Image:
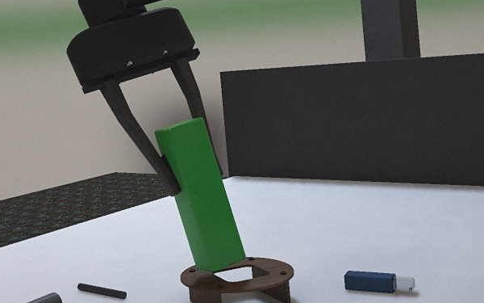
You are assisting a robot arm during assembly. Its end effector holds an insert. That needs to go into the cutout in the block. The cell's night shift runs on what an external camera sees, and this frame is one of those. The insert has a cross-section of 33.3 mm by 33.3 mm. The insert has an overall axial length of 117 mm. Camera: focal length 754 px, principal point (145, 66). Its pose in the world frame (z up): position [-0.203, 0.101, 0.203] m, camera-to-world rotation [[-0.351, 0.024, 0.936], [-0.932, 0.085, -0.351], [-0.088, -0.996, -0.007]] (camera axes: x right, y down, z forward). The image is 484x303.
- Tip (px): (221, 263)
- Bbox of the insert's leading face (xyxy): [196, 254, 246, 272]
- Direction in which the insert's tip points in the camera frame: [0.30, 0.95, -0.01]
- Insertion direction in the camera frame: [0.09, 1.00, 0.01]
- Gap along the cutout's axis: 10.8 mm
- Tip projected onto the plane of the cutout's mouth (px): (222, 276)
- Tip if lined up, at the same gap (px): (239, 259)

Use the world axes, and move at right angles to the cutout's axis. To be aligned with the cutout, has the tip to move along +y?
No

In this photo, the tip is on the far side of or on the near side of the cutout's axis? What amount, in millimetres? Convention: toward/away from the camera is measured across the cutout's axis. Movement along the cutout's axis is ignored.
Hard to tell from this view: somewhere between 14.0 mm to the near side and 2.0 mm to the near side. A closer look or another angle would help.

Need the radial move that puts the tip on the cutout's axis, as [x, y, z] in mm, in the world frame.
[0.0, -16.7, 0.0]

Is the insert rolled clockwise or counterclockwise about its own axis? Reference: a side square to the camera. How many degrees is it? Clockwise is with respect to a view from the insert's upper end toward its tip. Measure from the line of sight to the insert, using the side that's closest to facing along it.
Counterclockwise, 26°

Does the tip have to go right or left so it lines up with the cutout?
Right

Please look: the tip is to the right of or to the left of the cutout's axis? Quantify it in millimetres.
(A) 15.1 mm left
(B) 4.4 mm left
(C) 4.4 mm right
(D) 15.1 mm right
A

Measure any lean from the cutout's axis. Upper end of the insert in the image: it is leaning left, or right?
left

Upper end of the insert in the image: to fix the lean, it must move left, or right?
right

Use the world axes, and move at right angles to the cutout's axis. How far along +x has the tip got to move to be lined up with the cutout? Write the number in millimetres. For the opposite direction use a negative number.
0.0

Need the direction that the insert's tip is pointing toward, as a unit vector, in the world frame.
[-0.09, -0.19, -0.98]

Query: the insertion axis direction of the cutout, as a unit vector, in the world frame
[0.00, 0.00, -1.00]
